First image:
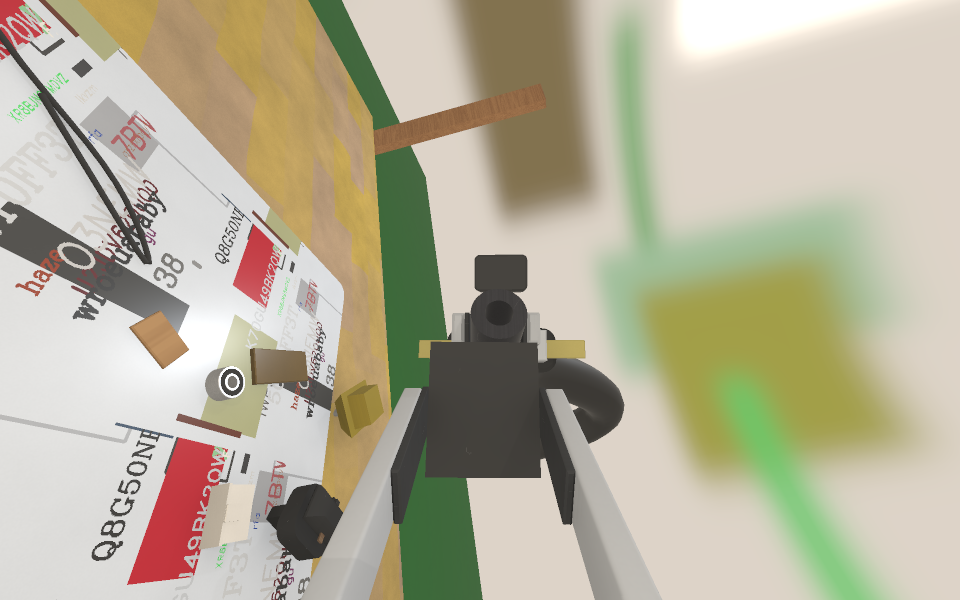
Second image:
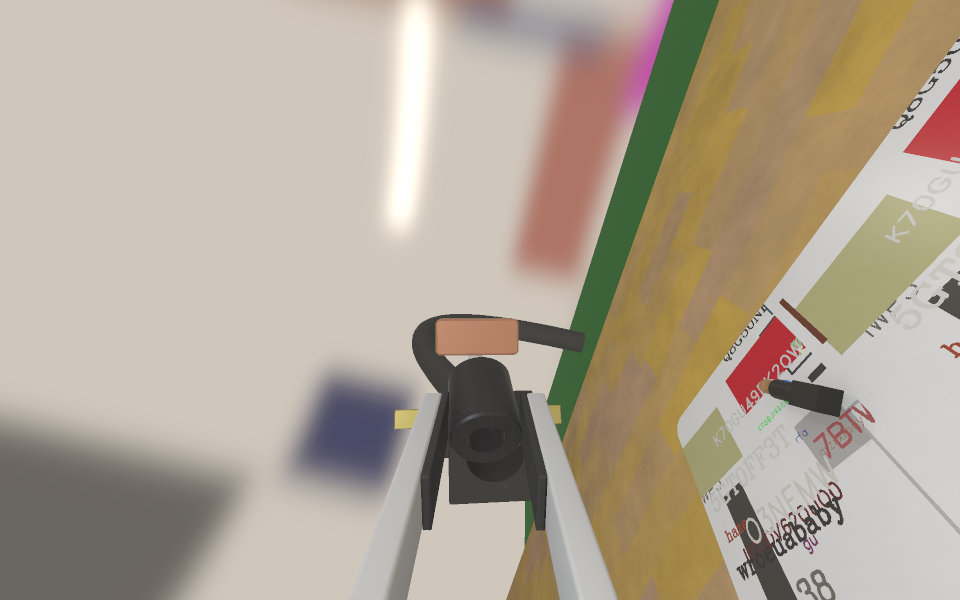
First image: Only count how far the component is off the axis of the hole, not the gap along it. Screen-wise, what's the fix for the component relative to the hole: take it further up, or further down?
Take it further down on the screen.

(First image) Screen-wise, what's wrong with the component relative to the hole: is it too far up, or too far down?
It's too far up on the screen.

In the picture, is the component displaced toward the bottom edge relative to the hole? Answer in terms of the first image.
No

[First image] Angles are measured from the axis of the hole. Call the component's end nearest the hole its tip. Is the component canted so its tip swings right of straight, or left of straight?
Right

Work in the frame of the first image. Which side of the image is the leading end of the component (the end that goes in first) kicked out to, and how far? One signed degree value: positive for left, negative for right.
-2.2°

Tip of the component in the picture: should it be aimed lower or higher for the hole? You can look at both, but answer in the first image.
lower

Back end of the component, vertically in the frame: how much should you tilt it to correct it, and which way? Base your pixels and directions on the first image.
18.0°, up

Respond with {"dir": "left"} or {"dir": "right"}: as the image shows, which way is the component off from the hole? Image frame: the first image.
{"dir": "right"}
